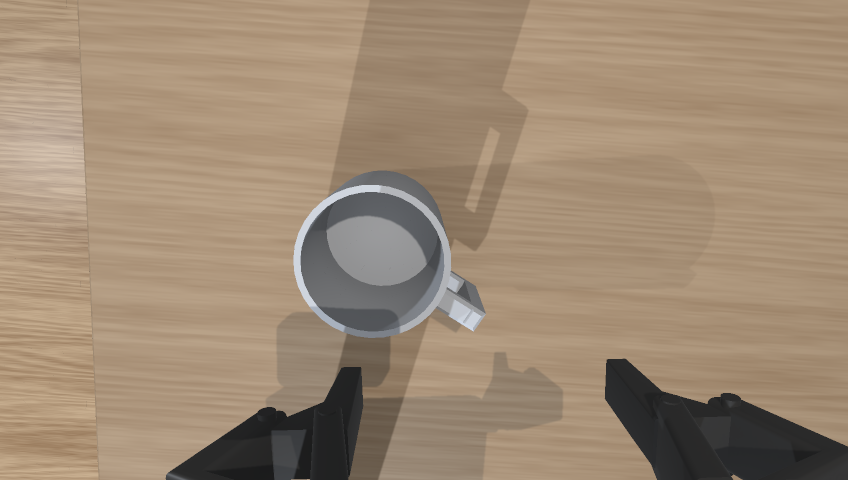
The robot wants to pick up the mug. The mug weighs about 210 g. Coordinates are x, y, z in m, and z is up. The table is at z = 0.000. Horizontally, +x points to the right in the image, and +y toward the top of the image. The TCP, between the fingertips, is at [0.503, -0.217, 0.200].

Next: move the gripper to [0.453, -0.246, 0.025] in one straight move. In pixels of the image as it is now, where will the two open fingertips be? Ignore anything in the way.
[310, 301] and [430, 297]

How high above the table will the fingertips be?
0.025 m

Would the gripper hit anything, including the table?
Yes.

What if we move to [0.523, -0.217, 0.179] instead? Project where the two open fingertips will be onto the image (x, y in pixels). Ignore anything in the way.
[428, 358] and [645, 352]

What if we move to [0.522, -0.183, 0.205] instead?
[426, 283] and [687, 276]

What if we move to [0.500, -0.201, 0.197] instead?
[354, 334] and [597, 327]

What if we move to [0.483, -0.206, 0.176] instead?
[309, 323] and [527, 317]

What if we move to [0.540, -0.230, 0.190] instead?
[478, 408] and [703, 401]

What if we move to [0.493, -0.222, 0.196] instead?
[334, 394] and [571, 386]

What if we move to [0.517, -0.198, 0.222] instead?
[406, 357] and [691, 348]
